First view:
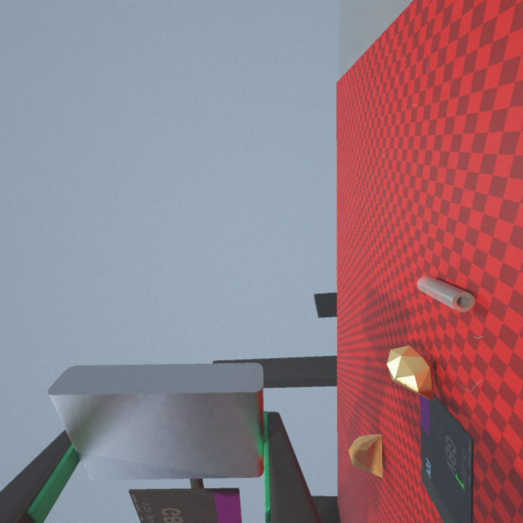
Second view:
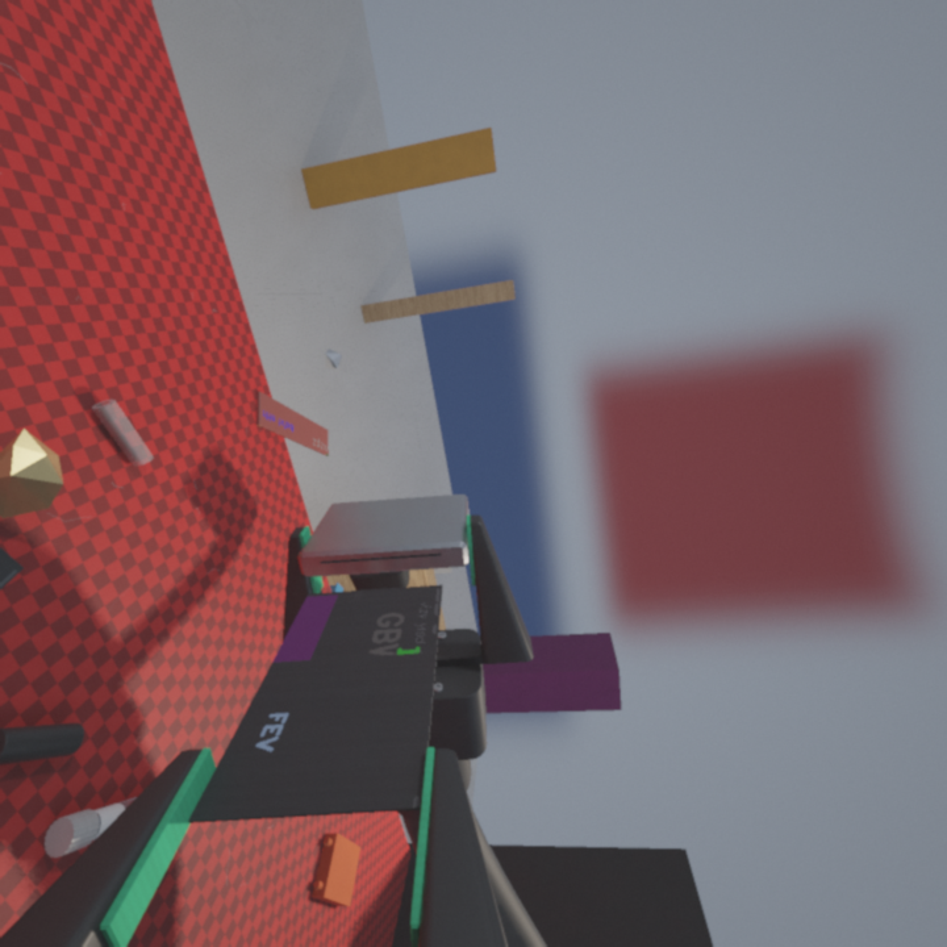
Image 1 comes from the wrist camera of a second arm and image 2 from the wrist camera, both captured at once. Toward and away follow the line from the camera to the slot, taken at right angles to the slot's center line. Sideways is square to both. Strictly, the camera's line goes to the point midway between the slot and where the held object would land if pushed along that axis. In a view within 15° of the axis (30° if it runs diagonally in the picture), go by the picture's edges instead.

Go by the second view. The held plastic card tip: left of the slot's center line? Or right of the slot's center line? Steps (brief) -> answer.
Leading end at (375, 589), slot at (380, 558)
Gap along the axis ≈ 22.4 mm
Pushed straight in, it lands at (385, 559)
Its miss has a component of 4.8 px right
Scale that way ≈ 2.26 px/mm
Offset = 4.8 / 2.26 = 2.1 mm
=> Right
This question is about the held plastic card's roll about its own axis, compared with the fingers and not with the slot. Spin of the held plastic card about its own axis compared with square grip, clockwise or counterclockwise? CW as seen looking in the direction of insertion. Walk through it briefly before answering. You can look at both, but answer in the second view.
Across its leading end, its midline runs from (312, 594) to (439, 585)
Square in the fingers, that would run from (311, 589) to (439, 589)
So it's rolled about 5° counterclockwise
=> Counterclockwise
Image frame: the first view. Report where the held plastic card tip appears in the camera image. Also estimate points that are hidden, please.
(184, 489)
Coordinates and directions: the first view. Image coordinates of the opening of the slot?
(182, 459)
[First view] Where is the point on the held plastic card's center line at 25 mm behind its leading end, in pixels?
(190, 515)
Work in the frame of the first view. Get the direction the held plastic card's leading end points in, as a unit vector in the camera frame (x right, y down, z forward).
[-0.01, -0.92, -0.40]
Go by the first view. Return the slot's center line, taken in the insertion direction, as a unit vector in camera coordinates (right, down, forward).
[-0.01, -0.92, -0.40]
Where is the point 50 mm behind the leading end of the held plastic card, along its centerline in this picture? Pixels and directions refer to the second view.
(344, 689)
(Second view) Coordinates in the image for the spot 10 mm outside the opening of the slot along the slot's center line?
(376, 571)
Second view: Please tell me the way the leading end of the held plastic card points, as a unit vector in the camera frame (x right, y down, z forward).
[-0.01, -0.37, 0.93]
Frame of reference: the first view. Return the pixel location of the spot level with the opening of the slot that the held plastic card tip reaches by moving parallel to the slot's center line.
(177, 461)
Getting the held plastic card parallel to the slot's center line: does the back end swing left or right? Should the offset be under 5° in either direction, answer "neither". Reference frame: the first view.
neither
